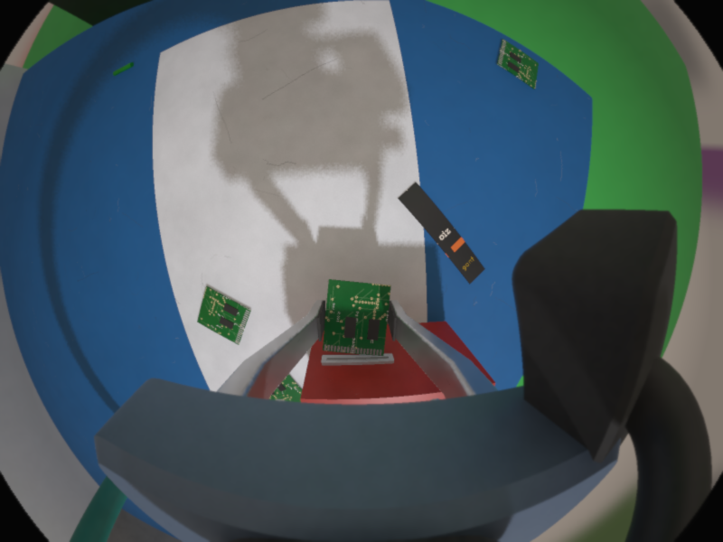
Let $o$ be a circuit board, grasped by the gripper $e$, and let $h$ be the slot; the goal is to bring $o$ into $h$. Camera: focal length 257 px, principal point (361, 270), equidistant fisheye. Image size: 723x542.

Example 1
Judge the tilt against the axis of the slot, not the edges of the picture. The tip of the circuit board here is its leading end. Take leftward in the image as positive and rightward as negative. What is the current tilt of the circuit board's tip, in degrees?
6°

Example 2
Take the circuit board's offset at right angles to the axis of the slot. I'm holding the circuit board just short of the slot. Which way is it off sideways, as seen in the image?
Left.

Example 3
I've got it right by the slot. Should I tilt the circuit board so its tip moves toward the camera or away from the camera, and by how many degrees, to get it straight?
Tip away from the camera, 17°

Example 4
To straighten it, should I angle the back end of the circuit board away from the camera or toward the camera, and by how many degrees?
Toward the camera, 17 degrees
